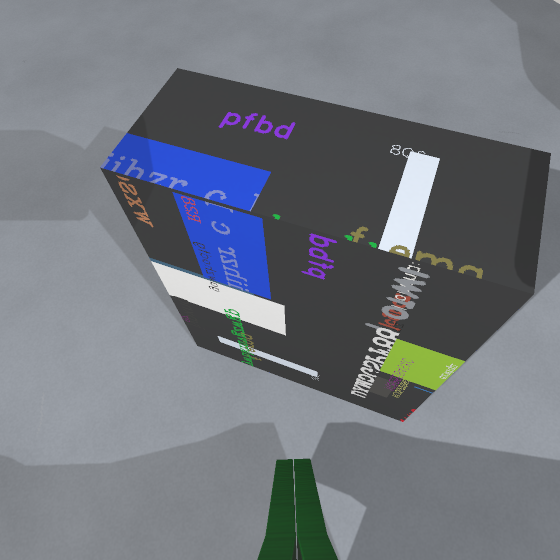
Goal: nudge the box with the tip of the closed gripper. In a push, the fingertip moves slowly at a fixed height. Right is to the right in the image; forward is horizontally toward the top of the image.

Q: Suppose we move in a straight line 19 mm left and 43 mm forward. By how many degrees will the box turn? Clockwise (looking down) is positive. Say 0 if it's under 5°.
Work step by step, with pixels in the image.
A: The push goes from (294, 478) to (228, 324).
In the image, it goes mostly up.
The center of mass is at (313, 282). Projected to the push's height, it's at (310, 329).
The push's line passes left of the center of mass.
Pushing up, left of the center of mass, turns it clockwise.
Answer: 16
